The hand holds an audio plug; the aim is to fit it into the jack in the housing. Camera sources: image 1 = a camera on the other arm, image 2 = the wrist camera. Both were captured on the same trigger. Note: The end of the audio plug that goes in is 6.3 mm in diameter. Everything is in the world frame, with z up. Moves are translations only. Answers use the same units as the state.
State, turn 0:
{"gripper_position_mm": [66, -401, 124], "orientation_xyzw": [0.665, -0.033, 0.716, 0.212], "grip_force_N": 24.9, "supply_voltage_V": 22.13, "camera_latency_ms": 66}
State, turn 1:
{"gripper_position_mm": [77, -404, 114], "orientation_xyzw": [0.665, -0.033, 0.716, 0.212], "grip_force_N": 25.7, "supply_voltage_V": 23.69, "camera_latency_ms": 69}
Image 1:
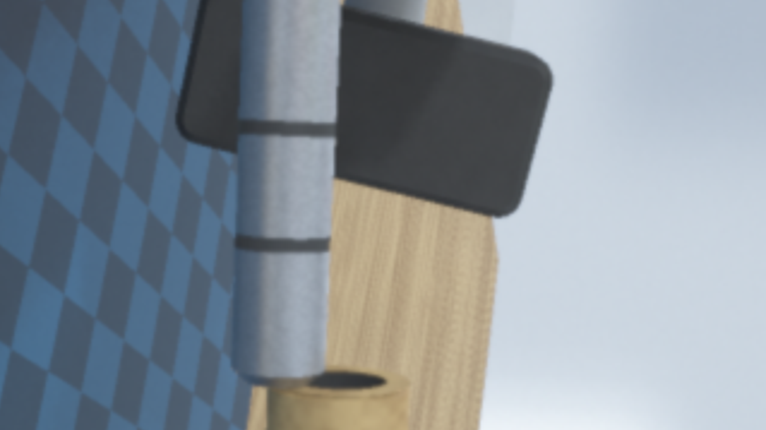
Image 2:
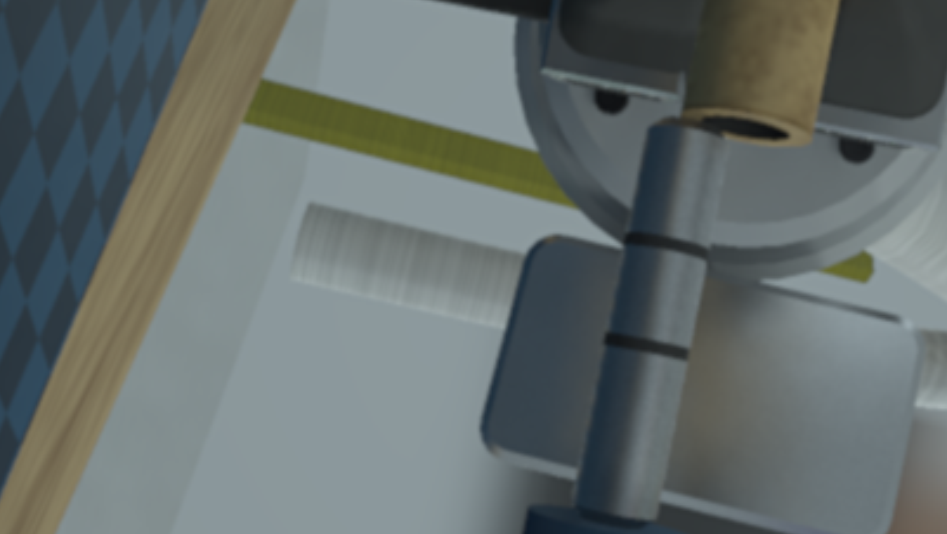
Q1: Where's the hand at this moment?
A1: [77, -404, 114]
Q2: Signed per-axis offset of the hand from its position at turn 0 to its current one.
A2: [11, -3, -10]
